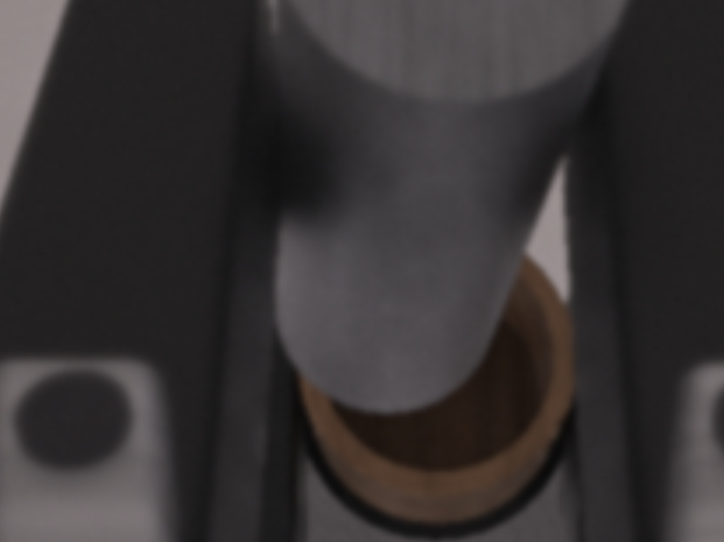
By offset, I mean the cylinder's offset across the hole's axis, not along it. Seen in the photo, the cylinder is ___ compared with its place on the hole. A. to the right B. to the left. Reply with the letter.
B

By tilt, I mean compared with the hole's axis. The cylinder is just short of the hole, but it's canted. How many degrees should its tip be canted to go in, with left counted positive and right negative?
-4°

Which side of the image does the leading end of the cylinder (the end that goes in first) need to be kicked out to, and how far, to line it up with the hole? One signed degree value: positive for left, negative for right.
-4°

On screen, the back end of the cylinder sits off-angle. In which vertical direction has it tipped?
Up

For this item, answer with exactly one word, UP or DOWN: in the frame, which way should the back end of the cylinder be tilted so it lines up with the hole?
DOWN
